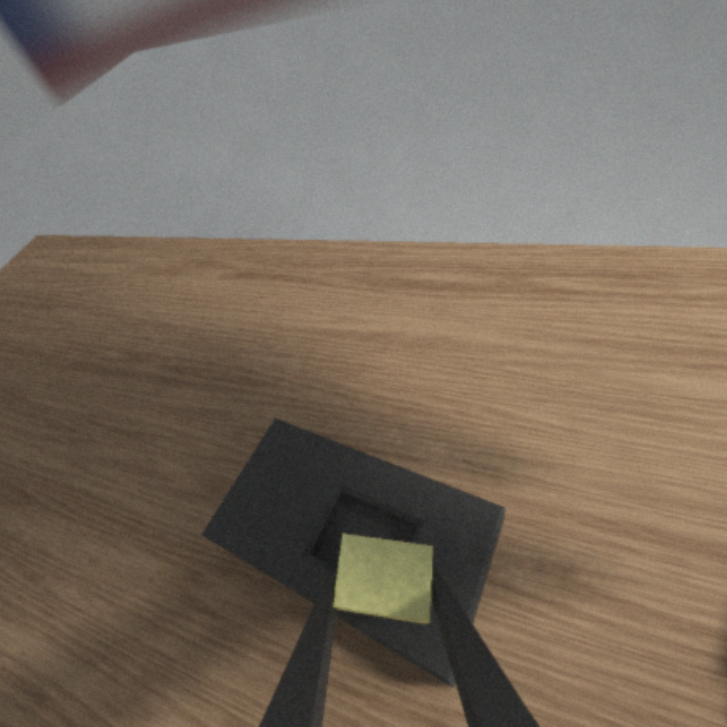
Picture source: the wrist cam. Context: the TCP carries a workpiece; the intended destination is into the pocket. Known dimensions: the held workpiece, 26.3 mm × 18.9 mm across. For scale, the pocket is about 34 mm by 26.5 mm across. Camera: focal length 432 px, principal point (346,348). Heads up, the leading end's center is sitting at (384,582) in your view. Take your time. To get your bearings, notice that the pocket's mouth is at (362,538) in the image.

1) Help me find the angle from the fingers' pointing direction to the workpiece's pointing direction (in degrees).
29 degrees
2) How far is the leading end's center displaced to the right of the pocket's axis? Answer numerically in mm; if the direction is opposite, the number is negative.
10.1
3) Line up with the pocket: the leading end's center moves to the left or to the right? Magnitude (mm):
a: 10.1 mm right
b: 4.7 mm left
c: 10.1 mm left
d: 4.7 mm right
c
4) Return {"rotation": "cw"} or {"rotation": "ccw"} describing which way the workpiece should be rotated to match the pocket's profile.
{"rotation": "cw"}
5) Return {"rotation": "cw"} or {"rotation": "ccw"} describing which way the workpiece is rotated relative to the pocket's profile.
{"rotation": "ccw"}
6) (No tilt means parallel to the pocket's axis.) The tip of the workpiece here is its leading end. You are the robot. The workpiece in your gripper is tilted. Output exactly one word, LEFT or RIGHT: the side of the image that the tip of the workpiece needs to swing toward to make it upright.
RIGHT
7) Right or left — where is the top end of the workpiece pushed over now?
It is pushed over to the right.
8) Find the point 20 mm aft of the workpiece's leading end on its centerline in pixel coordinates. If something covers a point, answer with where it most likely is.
(384,576)
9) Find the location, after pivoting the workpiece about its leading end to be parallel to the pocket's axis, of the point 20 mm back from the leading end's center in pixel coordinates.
(371,569)
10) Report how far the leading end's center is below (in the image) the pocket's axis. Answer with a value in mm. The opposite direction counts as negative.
17.9
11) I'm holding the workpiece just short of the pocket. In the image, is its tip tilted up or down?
Up
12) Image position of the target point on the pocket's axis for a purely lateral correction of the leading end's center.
(353,527)
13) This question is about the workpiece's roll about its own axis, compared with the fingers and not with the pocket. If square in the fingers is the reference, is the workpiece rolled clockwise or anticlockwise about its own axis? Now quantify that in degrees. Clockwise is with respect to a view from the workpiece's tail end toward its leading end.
clockwise, 11 degrees
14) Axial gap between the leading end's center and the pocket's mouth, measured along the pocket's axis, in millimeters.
14.8 mm
